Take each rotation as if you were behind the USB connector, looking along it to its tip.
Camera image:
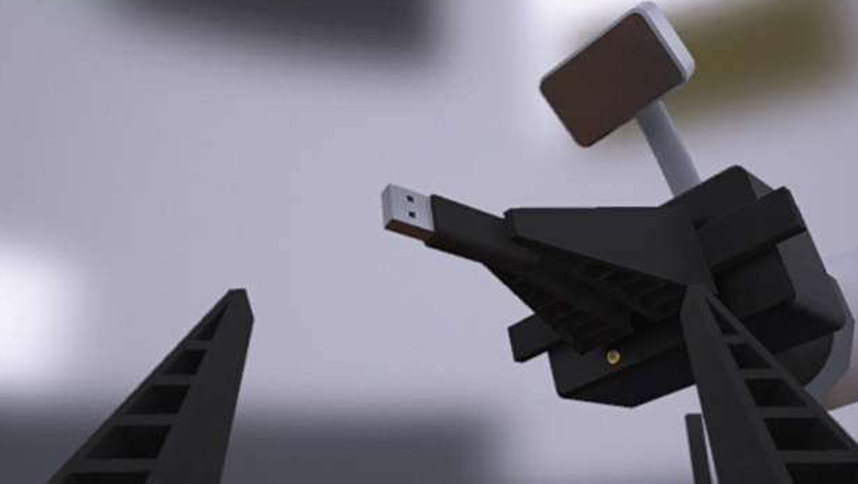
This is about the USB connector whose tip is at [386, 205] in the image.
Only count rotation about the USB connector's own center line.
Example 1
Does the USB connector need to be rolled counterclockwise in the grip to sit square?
Yes

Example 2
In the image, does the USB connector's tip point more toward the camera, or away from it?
Toward
